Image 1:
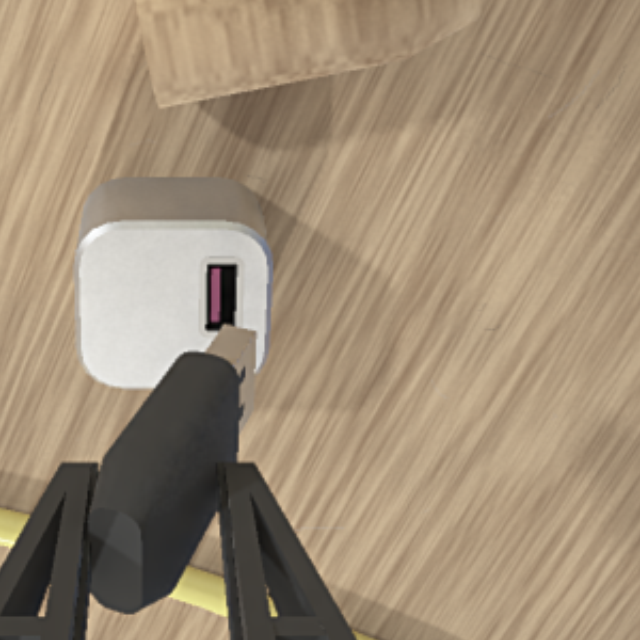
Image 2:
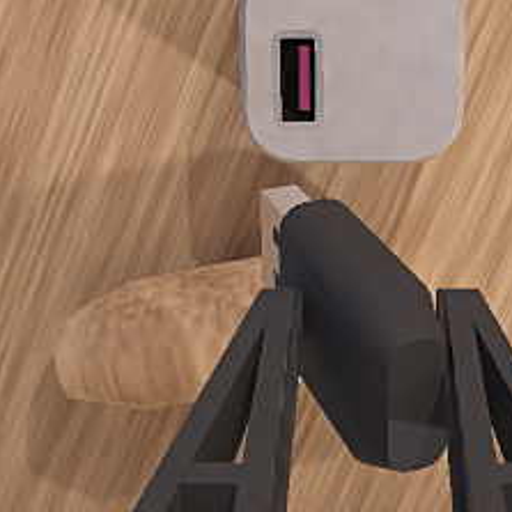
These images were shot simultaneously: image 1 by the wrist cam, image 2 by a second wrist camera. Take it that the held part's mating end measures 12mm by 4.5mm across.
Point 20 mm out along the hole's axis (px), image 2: [288, 127]
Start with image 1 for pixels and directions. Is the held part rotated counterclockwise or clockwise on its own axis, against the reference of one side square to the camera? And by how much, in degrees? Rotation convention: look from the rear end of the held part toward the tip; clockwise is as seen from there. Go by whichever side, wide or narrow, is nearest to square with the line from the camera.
26° counterclockwise
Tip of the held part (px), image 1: [239, 367]
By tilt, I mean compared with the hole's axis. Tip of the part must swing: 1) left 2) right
1
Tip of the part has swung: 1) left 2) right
2
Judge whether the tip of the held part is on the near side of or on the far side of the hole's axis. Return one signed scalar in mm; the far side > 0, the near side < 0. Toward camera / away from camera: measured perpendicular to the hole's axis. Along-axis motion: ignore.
-7.9
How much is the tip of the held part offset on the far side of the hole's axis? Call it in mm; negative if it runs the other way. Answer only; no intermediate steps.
-7.9
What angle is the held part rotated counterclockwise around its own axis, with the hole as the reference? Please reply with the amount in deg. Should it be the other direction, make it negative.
0
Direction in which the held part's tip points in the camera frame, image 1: [0.38, -0.34, 0.86]
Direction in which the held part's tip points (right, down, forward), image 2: [-0.38, -0.18, 0.91]
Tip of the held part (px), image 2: [279, 235]
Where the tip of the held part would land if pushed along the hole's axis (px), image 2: [296, 133]
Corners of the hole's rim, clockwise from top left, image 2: [279, 37], [315, 37], [315, 121], [281, 121]
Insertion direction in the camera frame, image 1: [0.00, -0.36, 0.93]
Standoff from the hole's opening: 34.4 mm
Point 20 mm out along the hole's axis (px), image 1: [228, 362]
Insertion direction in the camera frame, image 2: [0.00, -0.20, 0.98]
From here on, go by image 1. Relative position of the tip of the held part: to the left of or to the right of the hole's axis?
Right
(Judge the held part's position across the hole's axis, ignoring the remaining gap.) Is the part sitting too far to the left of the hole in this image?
No
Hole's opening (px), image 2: [297, 80]
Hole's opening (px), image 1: [221, 297]
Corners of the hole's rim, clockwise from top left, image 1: [206, 262], [237, 262], [235, 331], [205, 331]
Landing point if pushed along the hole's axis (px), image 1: [223, 252]
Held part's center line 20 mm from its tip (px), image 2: [341, 311]
